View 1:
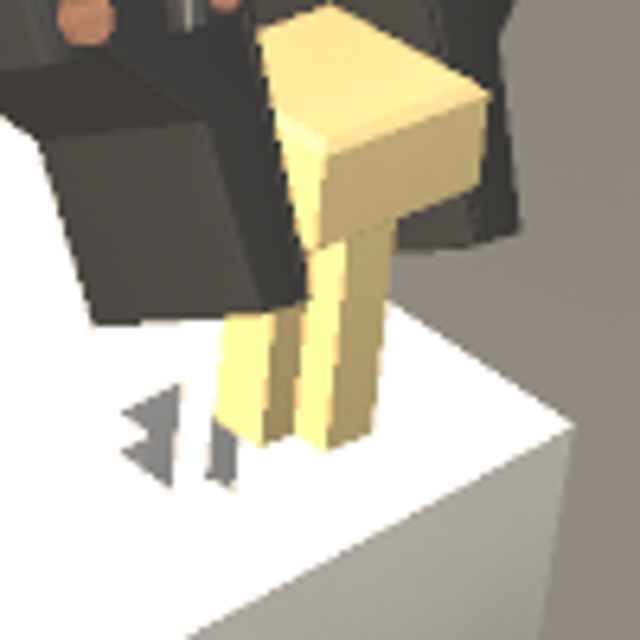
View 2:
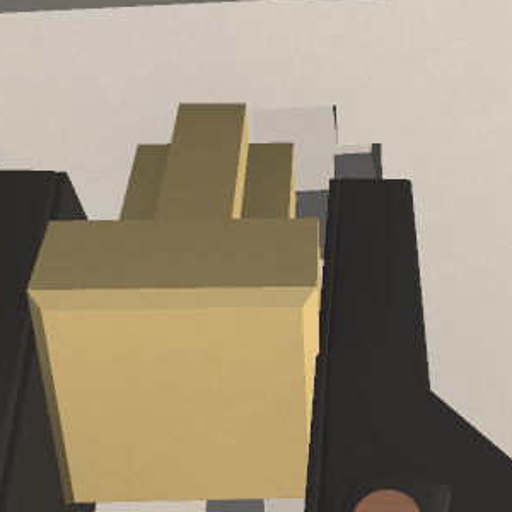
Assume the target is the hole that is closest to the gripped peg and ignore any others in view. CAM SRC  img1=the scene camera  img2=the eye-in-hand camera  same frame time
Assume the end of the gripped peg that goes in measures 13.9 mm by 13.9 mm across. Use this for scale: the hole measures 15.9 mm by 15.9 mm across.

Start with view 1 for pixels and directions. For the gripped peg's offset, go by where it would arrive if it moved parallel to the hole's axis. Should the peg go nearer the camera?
Yes
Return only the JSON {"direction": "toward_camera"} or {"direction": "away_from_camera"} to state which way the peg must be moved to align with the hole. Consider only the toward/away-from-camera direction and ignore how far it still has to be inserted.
{"direction": "toward_camera"}
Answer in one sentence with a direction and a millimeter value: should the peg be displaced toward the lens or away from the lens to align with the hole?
It should be displaced 3 mm toward the lens.
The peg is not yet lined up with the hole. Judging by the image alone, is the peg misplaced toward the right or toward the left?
Toward the right
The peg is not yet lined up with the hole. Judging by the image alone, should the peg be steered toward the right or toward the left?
Toward the left
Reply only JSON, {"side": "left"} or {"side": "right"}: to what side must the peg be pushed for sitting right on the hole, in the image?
{"side": "left"}
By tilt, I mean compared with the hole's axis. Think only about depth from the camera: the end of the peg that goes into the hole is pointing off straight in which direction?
Toward the camera
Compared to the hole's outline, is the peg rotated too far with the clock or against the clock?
with
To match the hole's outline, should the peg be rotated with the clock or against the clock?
against
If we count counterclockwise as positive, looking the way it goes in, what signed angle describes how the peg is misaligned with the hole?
-2°
